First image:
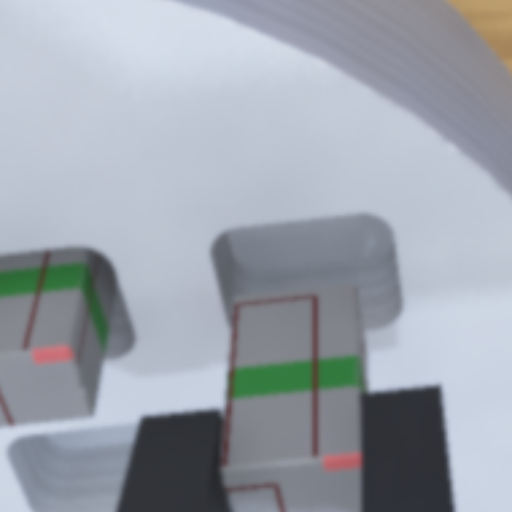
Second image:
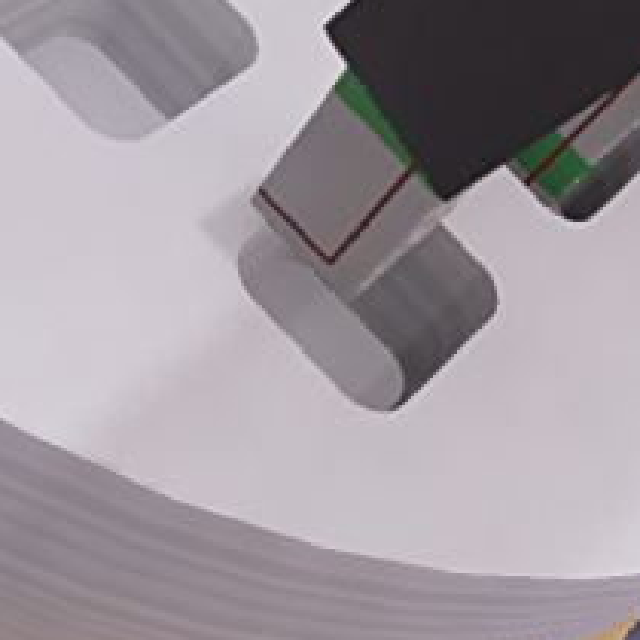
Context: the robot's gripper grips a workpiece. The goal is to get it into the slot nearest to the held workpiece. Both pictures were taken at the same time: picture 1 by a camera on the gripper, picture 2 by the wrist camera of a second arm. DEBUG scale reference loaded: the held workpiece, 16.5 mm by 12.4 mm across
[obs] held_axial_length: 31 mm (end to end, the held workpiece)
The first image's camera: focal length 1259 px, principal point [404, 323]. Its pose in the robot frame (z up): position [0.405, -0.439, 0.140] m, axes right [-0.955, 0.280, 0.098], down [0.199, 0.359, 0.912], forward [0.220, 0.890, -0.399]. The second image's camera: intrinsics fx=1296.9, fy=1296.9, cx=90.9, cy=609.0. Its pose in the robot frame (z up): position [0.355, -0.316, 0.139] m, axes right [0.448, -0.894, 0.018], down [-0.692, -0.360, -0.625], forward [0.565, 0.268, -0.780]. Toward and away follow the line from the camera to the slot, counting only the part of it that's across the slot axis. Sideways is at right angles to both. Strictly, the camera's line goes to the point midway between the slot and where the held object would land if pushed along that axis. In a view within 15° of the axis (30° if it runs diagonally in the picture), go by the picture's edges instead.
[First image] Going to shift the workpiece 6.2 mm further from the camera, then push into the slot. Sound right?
Not yet. That move goes the wrong way. Move the workpiece 6.2 mm nearer to the camera. Then guide it straight in.
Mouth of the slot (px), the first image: [308, 280]
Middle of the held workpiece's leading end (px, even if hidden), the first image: [301, 323]
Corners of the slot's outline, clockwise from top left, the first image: [204, 231], [391, 209], [405, 326], [232, 345]
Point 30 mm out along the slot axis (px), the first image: [310, 446]
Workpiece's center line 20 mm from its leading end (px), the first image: [299, 430]
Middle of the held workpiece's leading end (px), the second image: [345, 213]
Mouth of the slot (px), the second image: [372, 280]
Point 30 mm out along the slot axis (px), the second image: [603, 34]
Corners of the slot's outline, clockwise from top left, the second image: [217, 262], [367, 145], [513, 297], [378, 430]
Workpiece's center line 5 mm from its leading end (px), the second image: [376, 177]
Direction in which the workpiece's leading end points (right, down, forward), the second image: [-0.35, 0.36, 0.87]
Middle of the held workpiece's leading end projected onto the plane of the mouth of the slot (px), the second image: [337, 223]
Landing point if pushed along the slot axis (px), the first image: [301, 316]
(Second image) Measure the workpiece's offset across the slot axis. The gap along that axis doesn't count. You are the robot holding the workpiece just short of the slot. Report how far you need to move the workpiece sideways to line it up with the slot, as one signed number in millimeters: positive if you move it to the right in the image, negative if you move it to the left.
+5.8 mm
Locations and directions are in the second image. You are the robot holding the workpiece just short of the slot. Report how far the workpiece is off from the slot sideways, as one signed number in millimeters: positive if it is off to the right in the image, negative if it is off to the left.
-5.8 mm
